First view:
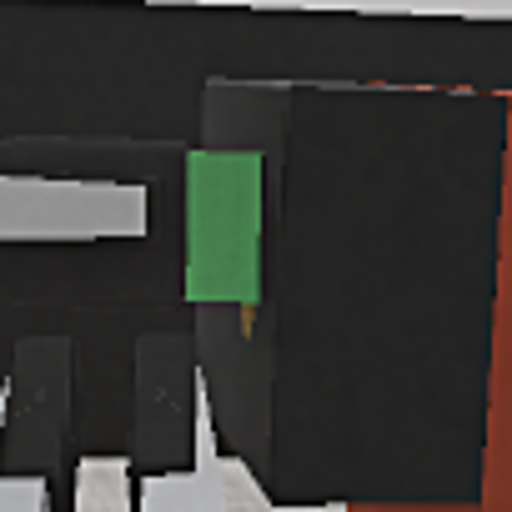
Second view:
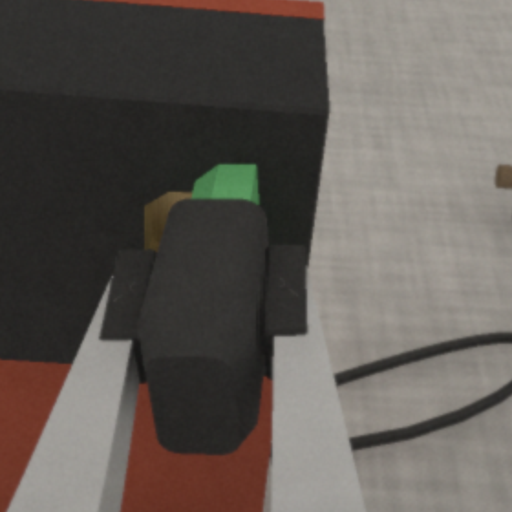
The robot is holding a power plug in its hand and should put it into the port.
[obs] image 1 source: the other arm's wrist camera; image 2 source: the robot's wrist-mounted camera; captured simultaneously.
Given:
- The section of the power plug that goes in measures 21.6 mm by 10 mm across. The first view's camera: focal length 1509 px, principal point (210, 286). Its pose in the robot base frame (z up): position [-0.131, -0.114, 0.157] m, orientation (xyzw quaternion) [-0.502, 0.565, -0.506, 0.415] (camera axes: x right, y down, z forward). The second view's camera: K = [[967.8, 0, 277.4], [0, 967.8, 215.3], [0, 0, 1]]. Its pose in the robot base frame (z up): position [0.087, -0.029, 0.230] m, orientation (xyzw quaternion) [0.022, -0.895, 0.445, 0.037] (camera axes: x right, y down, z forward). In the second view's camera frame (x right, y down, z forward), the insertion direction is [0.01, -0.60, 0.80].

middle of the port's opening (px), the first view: (248, 266)
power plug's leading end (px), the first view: (257, 229)
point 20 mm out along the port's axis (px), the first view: (119, 264)
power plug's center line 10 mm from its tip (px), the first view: (190, 227)
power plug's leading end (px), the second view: (230, 218)
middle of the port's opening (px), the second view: (174, 244)
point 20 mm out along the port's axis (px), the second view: (162, 326)
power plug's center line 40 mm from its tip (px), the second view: (195, 399)
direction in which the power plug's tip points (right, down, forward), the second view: [0.07, -0.59, 0.80]
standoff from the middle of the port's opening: 0.6 mm
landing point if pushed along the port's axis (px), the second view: (230, 216)
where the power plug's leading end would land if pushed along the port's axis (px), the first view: (261, 229)
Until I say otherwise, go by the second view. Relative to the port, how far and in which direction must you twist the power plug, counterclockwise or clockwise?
Twist it 7.5° clockwise.
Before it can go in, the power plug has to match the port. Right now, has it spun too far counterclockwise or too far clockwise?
counterclockwise
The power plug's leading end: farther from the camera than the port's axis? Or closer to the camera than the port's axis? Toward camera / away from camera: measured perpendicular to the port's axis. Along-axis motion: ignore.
closer
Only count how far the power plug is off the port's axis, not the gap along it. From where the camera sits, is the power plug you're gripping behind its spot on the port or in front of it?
In front
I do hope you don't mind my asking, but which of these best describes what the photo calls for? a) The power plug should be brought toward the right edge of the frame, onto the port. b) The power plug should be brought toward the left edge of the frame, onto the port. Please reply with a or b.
b
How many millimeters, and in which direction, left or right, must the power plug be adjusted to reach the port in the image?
8.7 mm, left
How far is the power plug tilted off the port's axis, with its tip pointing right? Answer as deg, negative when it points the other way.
3.9
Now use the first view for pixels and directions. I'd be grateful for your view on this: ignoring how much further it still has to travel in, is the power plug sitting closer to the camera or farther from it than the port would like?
closer
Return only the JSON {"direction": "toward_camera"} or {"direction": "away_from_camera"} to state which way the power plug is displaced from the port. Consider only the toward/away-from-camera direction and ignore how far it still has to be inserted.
{"direction": "toward_camera"}
